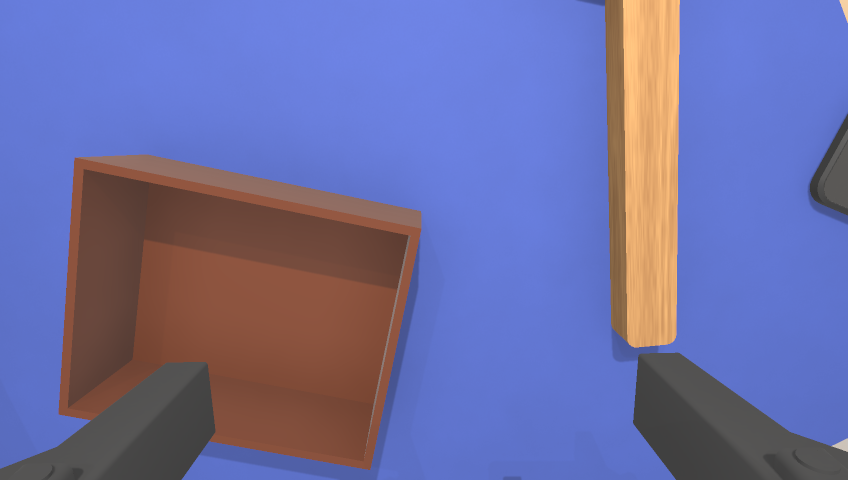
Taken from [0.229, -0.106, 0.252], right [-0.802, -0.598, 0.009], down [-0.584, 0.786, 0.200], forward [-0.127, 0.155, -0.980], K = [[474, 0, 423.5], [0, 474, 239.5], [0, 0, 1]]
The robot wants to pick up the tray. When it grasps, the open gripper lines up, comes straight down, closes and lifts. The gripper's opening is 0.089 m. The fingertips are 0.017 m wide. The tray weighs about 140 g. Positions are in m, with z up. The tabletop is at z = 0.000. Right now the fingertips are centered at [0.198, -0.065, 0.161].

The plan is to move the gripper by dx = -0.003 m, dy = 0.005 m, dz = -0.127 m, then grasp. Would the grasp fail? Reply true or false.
false
